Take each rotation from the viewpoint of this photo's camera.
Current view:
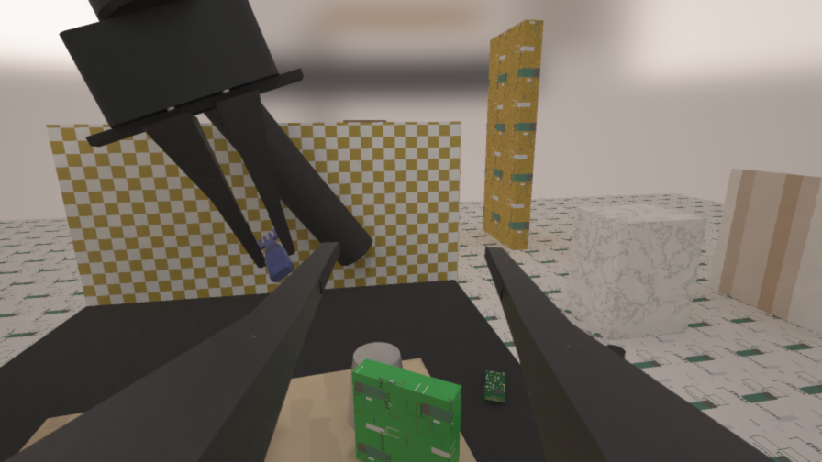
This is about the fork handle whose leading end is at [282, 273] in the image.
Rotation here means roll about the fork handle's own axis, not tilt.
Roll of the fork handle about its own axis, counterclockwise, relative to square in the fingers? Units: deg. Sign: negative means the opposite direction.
14.1
